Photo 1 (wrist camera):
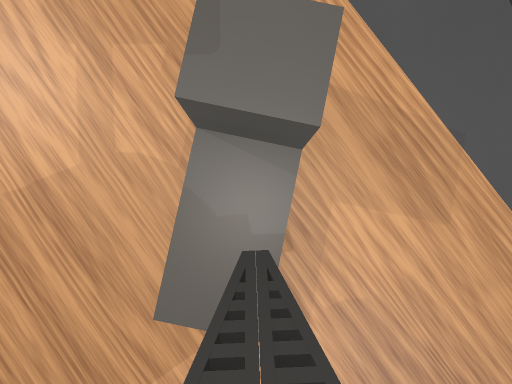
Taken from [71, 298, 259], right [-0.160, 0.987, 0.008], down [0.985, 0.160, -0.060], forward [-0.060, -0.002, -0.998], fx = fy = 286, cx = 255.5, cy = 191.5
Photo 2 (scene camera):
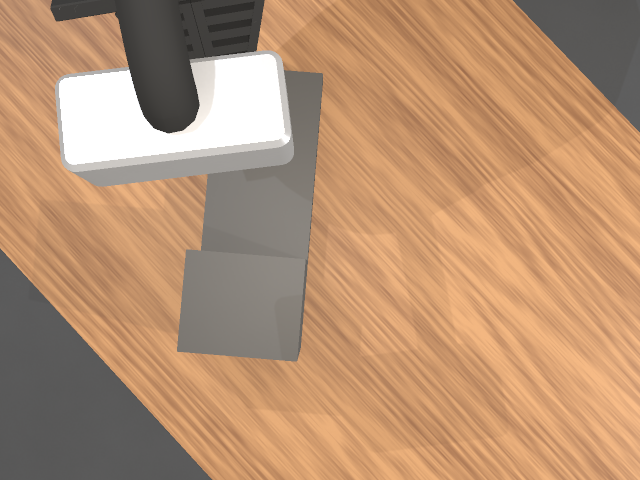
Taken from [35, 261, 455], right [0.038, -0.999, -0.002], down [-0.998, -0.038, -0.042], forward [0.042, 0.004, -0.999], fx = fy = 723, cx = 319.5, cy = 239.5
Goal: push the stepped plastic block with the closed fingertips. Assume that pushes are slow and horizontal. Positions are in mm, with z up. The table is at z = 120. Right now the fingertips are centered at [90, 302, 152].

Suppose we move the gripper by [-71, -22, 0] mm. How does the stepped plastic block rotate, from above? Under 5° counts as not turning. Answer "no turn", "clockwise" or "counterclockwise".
no turn
